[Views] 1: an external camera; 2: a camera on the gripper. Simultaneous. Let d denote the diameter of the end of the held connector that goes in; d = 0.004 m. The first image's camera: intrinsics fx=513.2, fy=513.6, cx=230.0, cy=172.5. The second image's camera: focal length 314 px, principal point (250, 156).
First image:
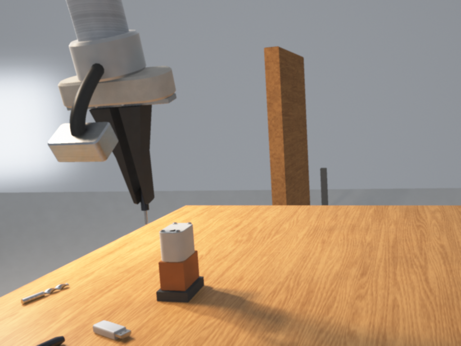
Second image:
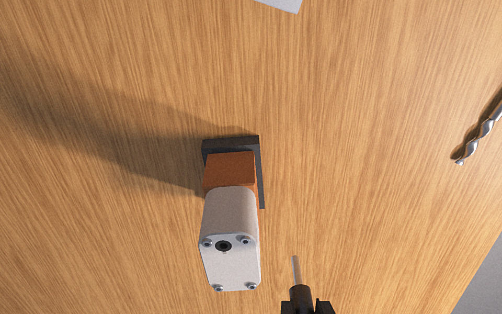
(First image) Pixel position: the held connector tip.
(146, 224)

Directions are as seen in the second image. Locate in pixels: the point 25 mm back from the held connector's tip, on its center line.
(301, 305)

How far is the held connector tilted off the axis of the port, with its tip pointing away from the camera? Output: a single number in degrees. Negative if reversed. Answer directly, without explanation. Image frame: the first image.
0

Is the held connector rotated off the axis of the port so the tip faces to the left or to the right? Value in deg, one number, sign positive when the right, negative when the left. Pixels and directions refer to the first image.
0

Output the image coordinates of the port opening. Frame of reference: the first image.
(173, 230)

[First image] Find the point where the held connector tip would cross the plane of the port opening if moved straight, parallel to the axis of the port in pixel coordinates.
(146, 229)

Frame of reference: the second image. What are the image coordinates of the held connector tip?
(294, 256)

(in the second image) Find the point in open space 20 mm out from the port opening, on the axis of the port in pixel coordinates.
(220, 281)

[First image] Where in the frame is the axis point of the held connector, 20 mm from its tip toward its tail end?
(145, 208)

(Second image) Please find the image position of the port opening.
(223, 246)

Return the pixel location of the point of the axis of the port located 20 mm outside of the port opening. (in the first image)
(171, 214)

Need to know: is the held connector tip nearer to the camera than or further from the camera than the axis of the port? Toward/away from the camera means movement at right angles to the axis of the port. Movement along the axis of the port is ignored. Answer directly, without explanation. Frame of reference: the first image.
Further

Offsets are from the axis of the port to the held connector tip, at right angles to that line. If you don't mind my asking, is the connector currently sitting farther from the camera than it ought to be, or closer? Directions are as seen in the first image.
farther

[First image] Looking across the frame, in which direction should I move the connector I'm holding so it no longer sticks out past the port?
To the right.

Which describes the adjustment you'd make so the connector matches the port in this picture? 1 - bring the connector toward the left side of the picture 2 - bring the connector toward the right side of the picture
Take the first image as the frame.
2

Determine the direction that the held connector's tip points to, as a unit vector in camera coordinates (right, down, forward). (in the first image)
[0.06, 0.99, 0.12]

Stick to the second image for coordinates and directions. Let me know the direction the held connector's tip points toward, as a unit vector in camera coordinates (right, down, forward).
[-0.01, -0.58, 0.82]

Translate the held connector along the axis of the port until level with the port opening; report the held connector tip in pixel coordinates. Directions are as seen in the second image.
(293, 246)
